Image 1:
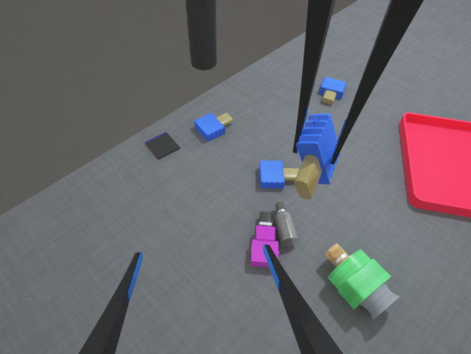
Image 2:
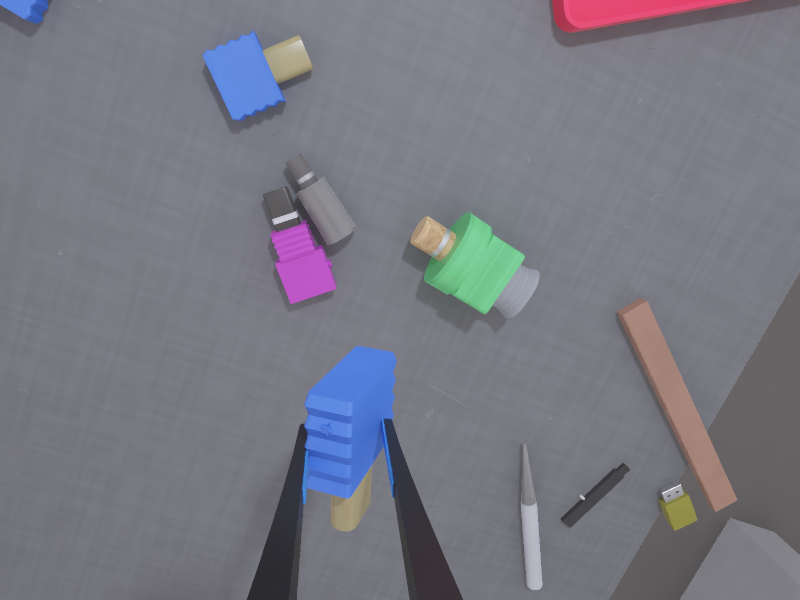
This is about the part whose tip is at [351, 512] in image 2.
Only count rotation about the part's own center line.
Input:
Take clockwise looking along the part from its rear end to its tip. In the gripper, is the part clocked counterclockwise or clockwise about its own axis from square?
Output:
clockwise
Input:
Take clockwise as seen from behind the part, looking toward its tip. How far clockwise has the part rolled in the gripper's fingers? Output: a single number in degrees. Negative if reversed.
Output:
24.9
